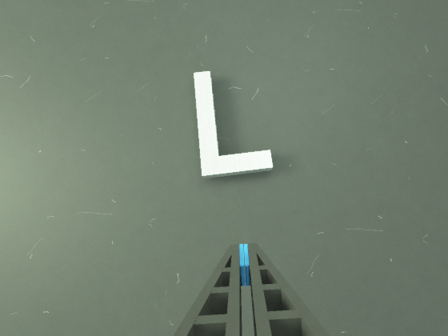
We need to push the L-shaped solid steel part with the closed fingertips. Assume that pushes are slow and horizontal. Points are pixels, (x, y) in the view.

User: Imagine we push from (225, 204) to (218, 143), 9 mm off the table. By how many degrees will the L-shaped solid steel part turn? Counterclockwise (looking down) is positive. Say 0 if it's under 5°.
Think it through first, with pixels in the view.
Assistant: In the view, it goes mostly up.
The center of mass is at (218, 135).
The push's line passes through the center of mass.
Pushing up, through the center of mass, slides it with almost no turn.
Answer: 0
